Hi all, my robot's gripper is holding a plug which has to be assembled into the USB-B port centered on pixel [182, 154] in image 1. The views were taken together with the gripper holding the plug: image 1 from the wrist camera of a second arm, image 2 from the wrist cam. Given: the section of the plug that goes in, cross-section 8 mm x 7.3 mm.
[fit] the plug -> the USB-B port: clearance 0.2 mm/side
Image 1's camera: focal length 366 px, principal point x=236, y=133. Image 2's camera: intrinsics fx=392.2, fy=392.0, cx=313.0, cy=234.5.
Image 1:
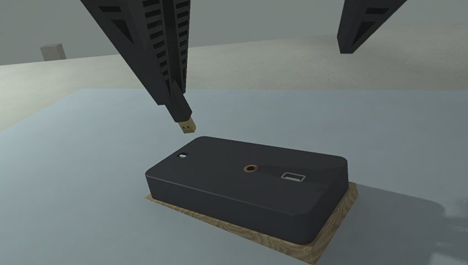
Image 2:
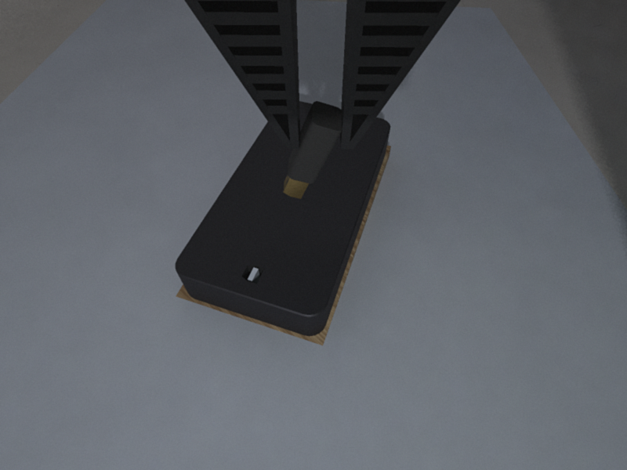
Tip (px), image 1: x=190, y=129
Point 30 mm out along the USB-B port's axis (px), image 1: x=173, y=120
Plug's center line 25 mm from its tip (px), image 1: x=175, y=102
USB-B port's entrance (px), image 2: x=252, y=273
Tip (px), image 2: x=292, y=189
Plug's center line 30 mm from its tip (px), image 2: x=317, y=137
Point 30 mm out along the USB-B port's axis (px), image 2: x=242, y=230
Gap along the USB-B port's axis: 29.3 mm
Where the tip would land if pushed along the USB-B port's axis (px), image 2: x=295, y=233
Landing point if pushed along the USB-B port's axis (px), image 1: x=199, y=166
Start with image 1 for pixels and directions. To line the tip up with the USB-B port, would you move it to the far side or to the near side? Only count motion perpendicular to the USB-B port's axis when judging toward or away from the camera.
Far side
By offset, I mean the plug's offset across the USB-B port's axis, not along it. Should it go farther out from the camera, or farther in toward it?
Farther out from the camera, 25.7 mm.
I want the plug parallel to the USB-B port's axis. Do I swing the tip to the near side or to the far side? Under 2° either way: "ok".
Near side
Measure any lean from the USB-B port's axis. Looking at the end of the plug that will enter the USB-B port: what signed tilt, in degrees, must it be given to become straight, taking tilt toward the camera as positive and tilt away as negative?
14°
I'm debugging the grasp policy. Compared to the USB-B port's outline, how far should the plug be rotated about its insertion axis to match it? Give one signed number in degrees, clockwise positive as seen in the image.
18°
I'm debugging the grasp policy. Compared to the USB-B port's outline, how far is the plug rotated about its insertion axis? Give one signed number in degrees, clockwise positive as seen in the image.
-18°
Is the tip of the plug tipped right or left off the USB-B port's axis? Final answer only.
Right
